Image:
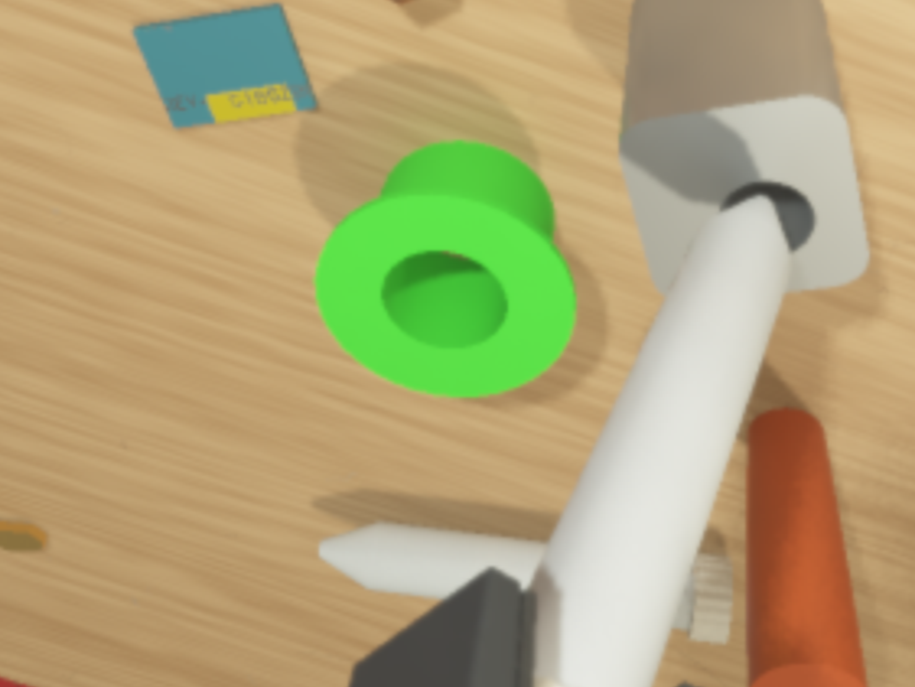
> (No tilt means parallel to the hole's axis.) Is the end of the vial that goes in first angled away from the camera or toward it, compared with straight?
away
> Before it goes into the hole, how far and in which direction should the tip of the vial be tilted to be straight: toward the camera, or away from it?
5° toward the camera
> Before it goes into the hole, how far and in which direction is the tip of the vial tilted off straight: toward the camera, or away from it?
5° away from the camera
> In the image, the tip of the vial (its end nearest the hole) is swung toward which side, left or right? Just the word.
right
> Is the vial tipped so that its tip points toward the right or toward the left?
Its tip points toward the right.
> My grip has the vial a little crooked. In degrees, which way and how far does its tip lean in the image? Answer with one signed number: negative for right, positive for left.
-15°
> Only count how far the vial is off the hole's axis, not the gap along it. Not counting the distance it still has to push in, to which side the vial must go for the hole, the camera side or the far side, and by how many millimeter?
To the far side, 3.5 mm.
